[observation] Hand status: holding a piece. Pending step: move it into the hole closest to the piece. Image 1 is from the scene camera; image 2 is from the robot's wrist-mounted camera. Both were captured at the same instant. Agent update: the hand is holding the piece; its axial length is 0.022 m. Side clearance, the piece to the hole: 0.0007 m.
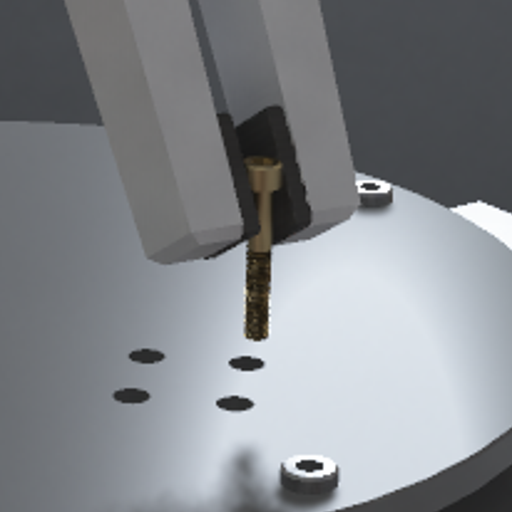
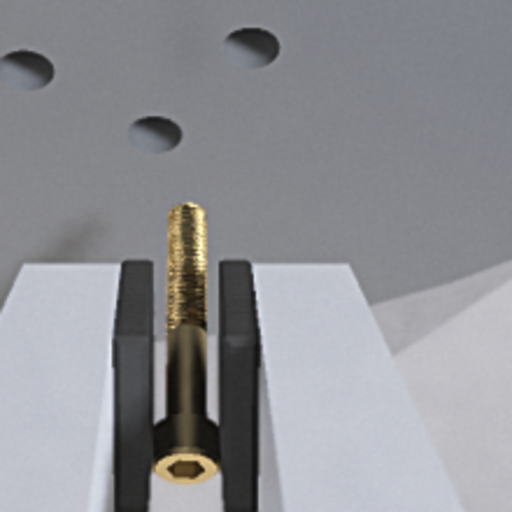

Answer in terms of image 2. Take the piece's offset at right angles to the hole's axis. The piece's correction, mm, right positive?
-2.6 mm
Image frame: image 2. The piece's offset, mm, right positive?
2.6 mm
